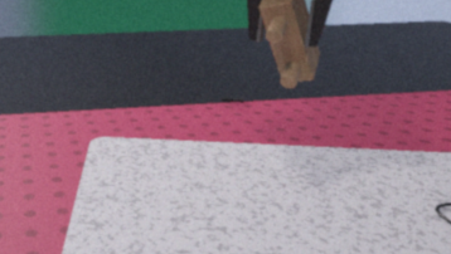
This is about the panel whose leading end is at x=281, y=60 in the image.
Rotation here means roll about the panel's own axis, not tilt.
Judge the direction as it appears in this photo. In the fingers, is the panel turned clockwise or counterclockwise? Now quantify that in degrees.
16° counterclockwise

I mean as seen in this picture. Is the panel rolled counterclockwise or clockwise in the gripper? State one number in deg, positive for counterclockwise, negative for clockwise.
16

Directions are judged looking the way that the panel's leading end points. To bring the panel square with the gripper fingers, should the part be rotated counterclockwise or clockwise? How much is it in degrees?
16° counterclockwise

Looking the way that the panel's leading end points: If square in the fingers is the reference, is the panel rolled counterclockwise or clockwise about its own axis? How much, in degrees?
16° clockwise
